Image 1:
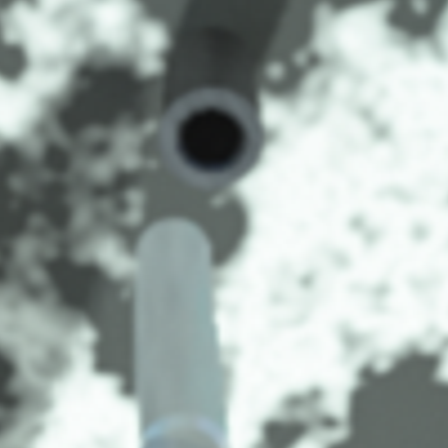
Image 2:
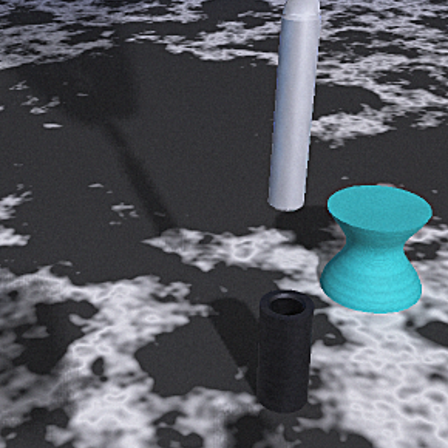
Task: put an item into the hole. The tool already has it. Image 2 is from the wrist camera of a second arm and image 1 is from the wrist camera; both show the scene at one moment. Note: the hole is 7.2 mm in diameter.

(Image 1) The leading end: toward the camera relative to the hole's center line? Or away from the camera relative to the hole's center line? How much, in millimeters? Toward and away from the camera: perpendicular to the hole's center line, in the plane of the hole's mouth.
away, 2.0 mm
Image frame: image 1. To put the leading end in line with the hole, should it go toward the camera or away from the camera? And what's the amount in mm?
toward, 2.0 mm
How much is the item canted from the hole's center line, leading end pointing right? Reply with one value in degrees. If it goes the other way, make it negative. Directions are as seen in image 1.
-2
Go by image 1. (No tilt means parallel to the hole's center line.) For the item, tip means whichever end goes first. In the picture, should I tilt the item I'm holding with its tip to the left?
No
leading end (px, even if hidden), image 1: (173, 249)
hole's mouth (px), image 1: (211, 139)
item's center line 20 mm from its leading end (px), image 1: (178, 345)
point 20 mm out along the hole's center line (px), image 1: (212, 205)
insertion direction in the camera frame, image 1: [0.00, -0.35, 0.94]
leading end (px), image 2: (285, 205)
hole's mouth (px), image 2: (286, 304)
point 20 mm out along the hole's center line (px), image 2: (290, 225)
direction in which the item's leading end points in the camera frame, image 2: [0.01, 0.89, 0.45]
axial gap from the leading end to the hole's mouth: 26.8 mm
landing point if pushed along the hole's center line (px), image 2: (280, 314)
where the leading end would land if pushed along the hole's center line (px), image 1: (178, 154)
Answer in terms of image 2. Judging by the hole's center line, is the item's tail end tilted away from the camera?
yes
